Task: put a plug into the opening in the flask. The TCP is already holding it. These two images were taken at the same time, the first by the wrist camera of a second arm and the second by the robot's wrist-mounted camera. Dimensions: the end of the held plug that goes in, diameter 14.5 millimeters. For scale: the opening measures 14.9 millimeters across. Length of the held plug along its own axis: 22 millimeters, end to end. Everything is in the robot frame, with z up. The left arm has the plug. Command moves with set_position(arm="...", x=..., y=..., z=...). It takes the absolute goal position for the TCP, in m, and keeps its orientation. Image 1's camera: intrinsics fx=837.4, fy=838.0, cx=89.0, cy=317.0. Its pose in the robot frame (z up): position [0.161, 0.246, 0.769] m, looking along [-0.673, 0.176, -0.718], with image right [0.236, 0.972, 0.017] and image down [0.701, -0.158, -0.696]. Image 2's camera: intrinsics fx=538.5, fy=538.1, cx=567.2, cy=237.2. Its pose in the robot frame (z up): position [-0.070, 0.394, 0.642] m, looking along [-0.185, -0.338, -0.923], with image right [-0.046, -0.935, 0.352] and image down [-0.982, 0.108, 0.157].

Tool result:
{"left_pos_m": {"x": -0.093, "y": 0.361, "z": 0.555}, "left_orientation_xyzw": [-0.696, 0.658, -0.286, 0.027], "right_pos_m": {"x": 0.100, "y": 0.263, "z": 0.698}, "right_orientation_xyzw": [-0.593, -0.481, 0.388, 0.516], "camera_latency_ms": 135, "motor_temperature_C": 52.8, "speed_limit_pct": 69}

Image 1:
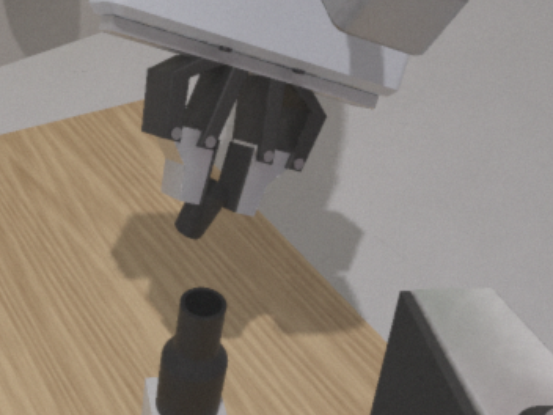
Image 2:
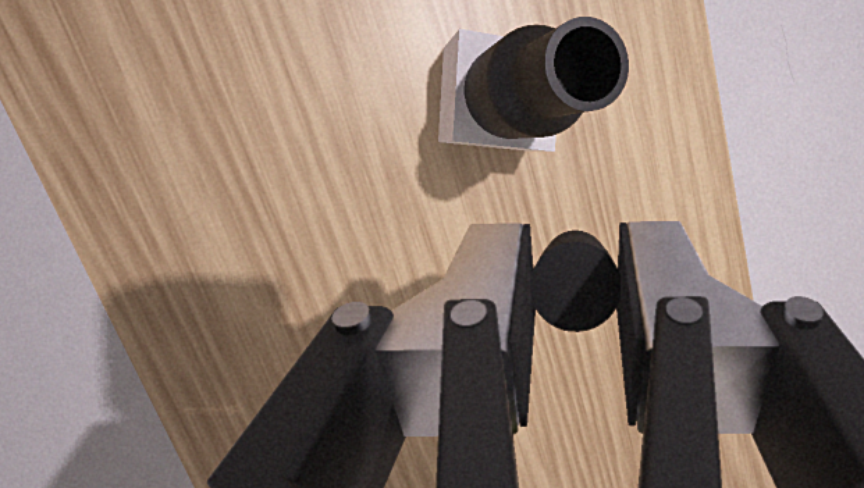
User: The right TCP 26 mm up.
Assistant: set_position(arm="right", x=0.100, y=0.263, z=0.724)

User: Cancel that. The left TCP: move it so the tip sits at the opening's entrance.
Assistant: set_position(arm="left", x=-0.053, y=0.355, z=0.550)
